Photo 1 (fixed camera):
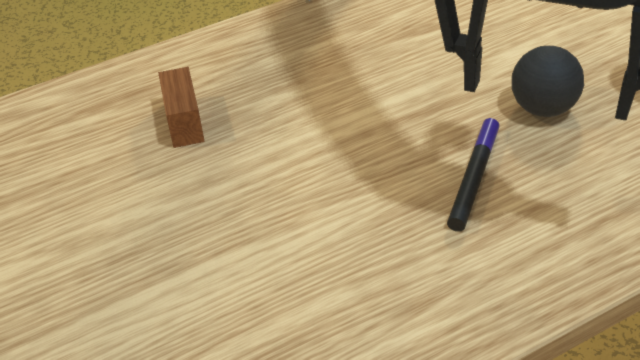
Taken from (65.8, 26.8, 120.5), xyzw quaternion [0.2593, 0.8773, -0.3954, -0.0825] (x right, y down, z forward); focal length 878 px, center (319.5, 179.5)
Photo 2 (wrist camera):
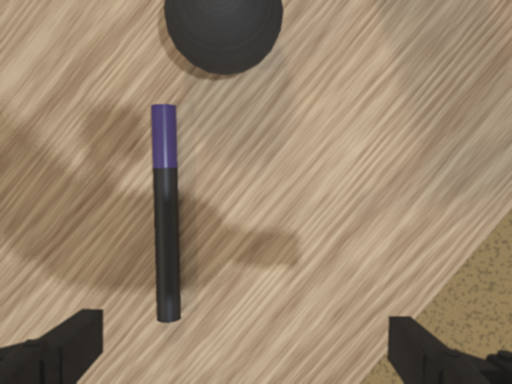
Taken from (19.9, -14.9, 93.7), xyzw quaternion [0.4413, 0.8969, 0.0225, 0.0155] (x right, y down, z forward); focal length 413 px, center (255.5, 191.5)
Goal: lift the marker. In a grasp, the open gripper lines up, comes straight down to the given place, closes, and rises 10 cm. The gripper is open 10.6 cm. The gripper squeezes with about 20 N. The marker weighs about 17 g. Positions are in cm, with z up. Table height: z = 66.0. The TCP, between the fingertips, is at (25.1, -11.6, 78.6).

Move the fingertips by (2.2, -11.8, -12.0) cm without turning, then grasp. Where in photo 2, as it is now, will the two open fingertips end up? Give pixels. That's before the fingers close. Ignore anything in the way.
(8, 177) and (169, 181)

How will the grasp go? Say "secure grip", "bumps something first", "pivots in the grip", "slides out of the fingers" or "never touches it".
bumps something first

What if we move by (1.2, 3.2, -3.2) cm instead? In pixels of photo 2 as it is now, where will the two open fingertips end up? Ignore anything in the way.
(172, 366) and (405, 371)

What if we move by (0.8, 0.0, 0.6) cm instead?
(84, 354) and (378, 361)

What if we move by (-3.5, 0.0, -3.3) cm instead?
(177, 241) and (413, 247)

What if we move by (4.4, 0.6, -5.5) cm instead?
(102, 362) and (309, 367)

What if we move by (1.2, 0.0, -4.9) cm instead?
(127, 310) and (342, 315)

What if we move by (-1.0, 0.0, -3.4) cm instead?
(145, 284) and (378, 289)
